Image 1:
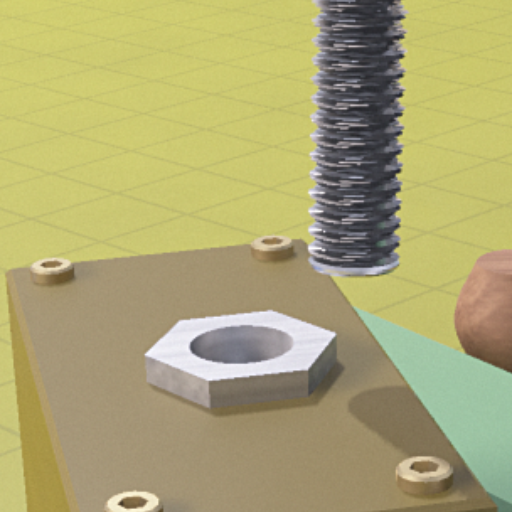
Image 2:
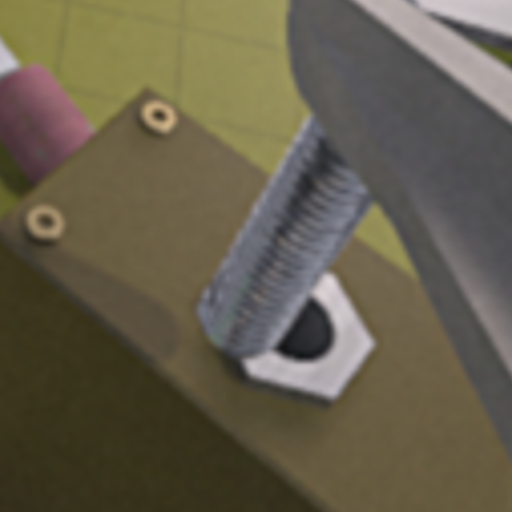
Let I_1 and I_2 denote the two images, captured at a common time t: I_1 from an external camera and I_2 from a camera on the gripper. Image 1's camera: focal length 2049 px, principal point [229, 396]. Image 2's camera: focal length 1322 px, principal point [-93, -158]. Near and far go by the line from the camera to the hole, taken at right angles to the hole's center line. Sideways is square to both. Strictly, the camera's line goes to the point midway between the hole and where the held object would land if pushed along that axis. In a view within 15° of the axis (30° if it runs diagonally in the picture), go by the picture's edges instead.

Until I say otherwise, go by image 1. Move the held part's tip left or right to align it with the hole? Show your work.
Tip at [353, 266], hole at [241, 344]
Gap along the axis ≈ 8.9 mm
Pushed straight in, it lands at [355, 344]
Its miss has a component of 113.8 px right
Scale that way ≈ 9.25 px/mm
Offset = 113.8 / 9.25 = 12.3 mm
So: Left
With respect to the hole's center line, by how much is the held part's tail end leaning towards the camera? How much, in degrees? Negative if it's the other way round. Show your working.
Tip at [353, 266]
20 mm back along its center line: [358, 78]
If it were straight, that would be at [349, 81]
The difference has a component of 4.2 px away from the camera
At about 2.43 px/mm, that's 4.2 / 2.43 = 1.7 mm
Its tail end leans asin(1.7 / 20) = 5° that way, so its tip points towards the camera
So: -5
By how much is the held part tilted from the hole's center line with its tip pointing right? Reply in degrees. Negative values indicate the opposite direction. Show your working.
Tip at [353, 266]
20 mm back along its center line: [358, 78]
If it were straight, that would be at [349, 81]
The difference has a component of 9.9 px right
At about 9.76 px/mm, that's 9.9 / 9.76 = 1.0 mm
Its tail end leans asin(1.0 / 20) = 3° that way, so its tip points left
So: -3
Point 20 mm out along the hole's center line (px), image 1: [233, 166]
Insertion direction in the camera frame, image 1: [0.05, 0.92, 0.39]
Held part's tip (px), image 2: [238, 321]
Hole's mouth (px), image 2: [292, 322]
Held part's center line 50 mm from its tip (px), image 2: [385, 91]
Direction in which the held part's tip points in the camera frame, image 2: [-0.11, 0.70, 0.70]
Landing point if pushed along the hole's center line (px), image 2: [219, 359]
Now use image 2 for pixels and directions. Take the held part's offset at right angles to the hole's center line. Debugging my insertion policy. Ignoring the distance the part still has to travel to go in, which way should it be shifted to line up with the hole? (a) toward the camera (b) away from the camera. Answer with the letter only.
b
